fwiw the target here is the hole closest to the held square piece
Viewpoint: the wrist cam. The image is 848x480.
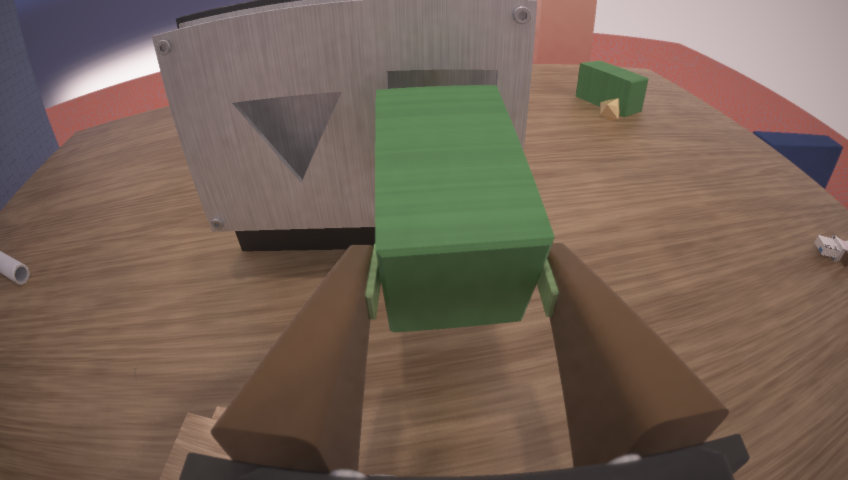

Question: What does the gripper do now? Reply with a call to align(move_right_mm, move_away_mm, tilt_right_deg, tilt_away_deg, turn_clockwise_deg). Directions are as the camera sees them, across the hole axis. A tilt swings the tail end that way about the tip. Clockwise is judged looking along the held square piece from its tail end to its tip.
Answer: align(2.9, 0.3, -2, -13, 0)
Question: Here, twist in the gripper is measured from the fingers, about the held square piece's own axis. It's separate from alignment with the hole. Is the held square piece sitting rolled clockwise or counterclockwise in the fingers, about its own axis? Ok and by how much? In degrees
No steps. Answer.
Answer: Clockwise, 1°
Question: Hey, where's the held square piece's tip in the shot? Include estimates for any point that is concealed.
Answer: (435, 131)
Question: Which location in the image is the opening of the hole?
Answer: (442, 119)
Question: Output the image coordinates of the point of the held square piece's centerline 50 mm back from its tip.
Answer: (454, 241)
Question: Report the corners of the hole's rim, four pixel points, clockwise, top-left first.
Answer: (386, 71), (497, 70), (491, 164), (392, 166)
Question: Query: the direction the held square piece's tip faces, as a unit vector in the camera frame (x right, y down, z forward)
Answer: [-0.08, -0.78, 0.62]
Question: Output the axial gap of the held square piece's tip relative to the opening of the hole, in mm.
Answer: 11.1 mm
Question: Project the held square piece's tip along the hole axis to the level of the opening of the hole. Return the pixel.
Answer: (434, 119)
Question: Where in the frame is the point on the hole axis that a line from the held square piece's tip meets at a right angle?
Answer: (444, 131)
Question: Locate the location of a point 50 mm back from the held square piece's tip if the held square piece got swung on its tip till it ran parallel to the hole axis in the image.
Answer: (443, 212)
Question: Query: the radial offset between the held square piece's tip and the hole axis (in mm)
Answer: 3.0 mm
